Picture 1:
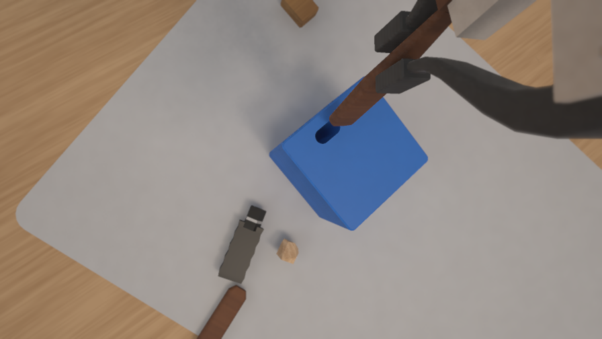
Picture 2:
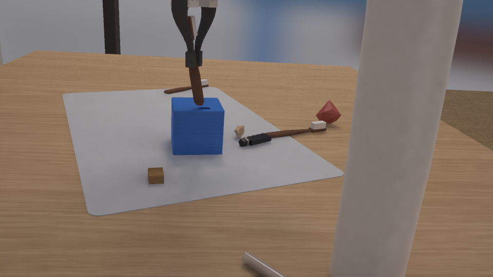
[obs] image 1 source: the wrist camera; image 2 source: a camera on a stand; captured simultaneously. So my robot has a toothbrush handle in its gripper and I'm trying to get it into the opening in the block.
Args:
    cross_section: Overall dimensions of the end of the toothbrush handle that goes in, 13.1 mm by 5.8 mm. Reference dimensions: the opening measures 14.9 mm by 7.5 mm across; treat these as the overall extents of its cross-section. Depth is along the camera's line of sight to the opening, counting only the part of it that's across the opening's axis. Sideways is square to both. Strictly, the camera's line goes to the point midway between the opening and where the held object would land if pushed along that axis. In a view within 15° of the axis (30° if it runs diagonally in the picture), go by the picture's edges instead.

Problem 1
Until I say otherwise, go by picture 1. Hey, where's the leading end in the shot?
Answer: (338, 122)
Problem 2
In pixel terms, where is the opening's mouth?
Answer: (327, 131)
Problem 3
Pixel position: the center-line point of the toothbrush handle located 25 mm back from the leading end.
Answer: (361, 99)
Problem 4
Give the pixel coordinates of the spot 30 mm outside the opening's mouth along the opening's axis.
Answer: (350, 120)
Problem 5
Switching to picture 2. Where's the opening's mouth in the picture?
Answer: (204, 108)
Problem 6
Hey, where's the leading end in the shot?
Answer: (199, 104)
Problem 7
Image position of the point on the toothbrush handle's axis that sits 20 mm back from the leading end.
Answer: (197, 89)
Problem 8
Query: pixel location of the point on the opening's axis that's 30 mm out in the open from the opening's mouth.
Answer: (205, 83)
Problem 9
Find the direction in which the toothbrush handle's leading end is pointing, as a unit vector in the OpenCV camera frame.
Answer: [0.09, 0.86, 0.50]
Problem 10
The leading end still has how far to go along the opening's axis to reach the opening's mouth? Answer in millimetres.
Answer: 4.2 mm
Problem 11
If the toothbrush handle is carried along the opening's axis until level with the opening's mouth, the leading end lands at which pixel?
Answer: (199, 108)
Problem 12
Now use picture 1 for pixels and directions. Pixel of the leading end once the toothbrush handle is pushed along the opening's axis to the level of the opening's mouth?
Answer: (335, 124)
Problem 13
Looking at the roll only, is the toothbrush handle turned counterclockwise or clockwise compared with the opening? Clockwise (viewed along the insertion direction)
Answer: Clockwise
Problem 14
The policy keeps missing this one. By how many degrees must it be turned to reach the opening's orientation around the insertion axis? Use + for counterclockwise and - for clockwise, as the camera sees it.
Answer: 36°
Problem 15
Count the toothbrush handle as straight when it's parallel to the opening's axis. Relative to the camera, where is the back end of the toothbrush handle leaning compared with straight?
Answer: Away from the camera
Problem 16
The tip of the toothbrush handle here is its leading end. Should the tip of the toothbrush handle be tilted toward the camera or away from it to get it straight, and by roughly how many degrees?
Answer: Away from the camera, 9°
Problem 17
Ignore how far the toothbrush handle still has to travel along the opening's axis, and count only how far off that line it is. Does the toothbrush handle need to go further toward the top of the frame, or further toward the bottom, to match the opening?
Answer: Further toward the bottom
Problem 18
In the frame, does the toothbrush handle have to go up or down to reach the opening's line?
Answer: It has to go down in the frame.
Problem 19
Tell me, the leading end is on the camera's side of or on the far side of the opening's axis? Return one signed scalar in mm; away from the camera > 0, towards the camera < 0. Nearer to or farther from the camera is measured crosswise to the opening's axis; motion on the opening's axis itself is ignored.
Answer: +5.6
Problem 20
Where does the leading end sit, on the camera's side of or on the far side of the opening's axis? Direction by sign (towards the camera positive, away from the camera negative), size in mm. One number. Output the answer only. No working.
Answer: -5.6
